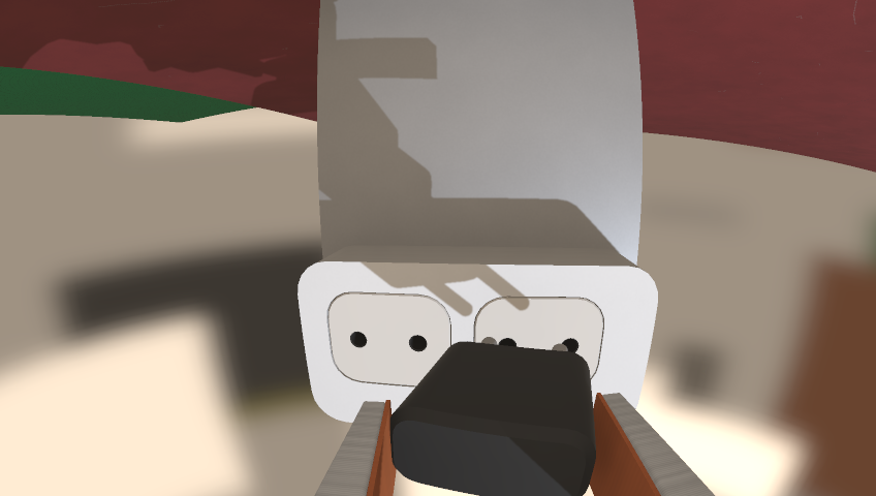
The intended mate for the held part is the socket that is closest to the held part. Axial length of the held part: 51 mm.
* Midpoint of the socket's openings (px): [538, 346]
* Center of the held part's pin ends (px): [524, 347]
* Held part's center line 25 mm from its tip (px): [510, 390]
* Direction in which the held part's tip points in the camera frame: [0.31, -0.13, 0.94]
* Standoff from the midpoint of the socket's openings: 11 mm
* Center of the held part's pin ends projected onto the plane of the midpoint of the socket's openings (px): [521, 330]
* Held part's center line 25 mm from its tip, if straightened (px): [532, 398]
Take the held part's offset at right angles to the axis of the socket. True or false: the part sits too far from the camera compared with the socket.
False
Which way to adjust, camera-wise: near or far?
Far.
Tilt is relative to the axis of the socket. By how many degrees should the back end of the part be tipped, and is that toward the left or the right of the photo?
9°, toward the right.
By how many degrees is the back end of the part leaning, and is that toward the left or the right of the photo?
9°, toward the left.
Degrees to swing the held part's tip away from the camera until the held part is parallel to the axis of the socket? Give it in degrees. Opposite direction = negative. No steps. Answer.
-7
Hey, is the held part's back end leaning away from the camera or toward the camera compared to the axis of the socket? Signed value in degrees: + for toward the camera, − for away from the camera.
7
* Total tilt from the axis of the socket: 12°
